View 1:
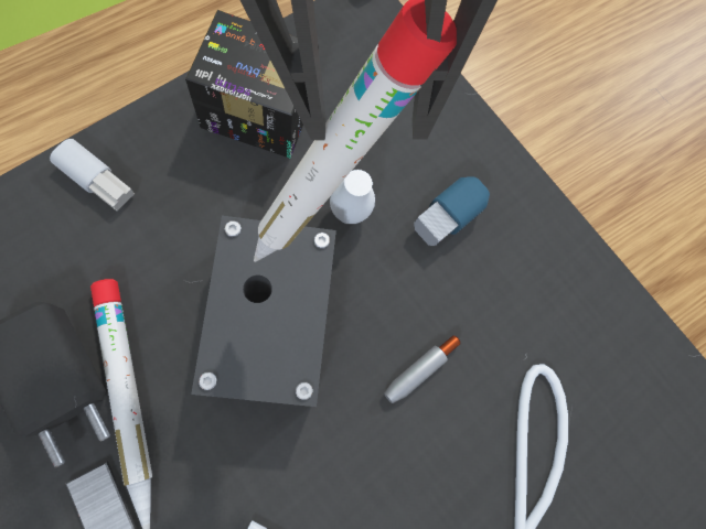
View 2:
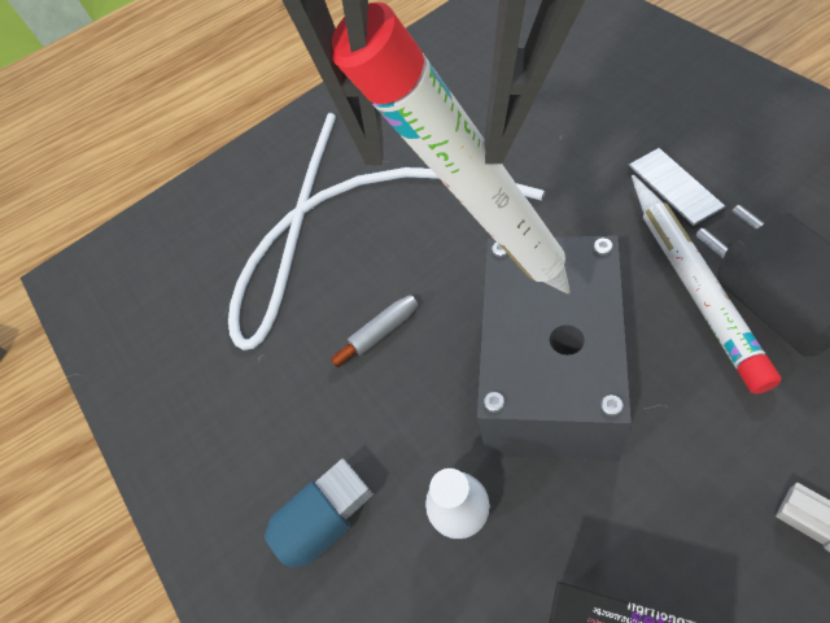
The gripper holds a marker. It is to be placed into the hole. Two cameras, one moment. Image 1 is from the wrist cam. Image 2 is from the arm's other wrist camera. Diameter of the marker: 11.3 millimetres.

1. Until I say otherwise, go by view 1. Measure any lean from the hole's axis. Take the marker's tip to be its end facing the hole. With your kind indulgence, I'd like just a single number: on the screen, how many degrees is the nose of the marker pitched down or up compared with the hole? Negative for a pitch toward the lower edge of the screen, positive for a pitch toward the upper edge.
-9°
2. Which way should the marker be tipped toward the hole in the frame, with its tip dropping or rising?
rising
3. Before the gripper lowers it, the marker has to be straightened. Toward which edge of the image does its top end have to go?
Left
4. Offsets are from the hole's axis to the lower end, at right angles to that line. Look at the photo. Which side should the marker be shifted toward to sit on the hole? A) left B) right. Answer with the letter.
A
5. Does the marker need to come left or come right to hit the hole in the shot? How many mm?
Left, 1 mm
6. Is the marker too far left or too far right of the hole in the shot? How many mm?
Right, 1 mm
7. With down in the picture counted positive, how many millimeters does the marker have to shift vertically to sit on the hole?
3 mm
